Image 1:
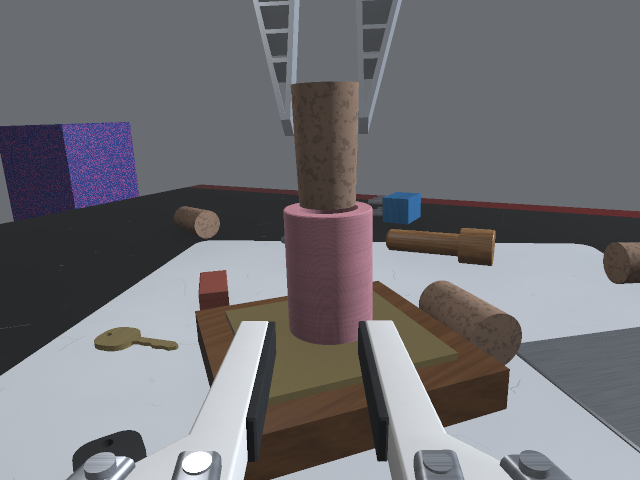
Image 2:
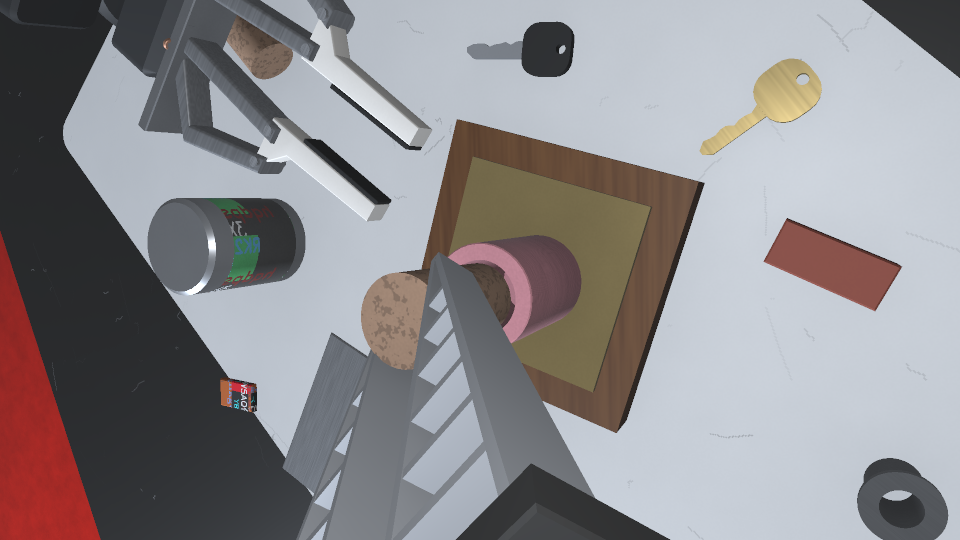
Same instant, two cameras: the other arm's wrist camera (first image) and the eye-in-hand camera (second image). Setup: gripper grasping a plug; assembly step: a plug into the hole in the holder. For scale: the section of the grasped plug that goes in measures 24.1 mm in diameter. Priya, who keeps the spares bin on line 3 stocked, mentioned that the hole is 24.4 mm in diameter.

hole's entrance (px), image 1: x=327, y=207
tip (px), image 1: x=327, y=204
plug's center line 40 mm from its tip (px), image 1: x=325, y=100
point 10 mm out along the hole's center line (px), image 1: x=327, y=182
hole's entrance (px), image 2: x=480, y=297
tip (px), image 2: x=478, y=297
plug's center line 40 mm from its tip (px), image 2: x=412, y=317
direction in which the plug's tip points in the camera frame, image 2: [0.45, -0.10, 0.89]
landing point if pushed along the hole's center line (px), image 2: x=480, y=297
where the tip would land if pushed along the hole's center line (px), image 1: x=327, y=207

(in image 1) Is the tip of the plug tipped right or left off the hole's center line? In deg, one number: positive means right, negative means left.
0
